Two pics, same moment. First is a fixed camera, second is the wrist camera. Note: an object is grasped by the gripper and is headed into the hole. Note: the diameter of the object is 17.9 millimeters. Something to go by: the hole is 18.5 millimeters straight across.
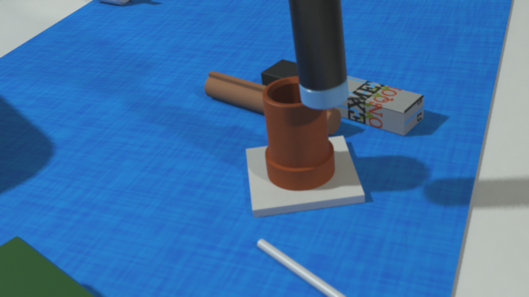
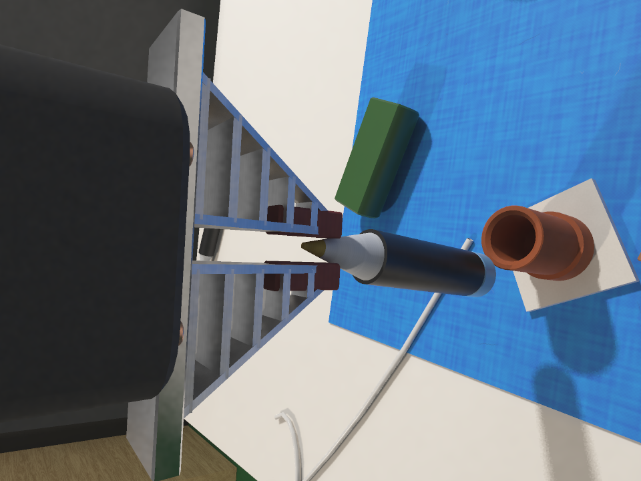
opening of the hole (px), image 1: [293, 90]
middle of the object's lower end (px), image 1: [324, 98]
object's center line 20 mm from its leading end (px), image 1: [319, 50]
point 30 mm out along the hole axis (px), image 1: [286, 20]
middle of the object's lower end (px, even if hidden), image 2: [476, 275]
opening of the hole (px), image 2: [510, 237]
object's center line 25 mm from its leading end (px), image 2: [437, 268]
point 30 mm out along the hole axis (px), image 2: [464, 227]
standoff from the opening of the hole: 3 mm
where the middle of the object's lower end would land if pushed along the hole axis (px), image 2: [481, 275]
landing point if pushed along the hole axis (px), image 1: [325, 106]
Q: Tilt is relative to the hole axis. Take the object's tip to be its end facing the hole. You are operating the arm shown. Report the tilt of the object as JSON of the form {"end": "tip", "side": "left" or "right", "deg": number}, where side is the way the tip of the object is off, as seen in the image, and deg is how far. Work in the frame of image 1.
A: {"end": "tip", "side": "right", "deg": 2}
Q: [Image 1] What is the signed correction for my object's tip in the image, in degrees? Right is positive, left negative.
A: -2°
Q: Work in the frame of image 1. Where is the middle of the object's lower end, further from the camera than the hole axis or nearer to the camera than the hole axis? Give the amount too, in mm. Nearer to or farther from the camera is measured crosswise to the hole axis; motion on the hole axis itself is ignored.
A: 15 mm nearer
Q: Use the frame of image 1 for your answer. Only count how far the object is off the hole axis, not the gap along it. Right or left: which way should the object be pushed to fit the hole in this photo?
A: It should be pushed to the left.
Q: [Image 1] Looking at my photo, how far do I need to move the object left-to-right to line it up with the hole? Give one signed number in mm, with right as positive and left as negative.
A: -12 mm
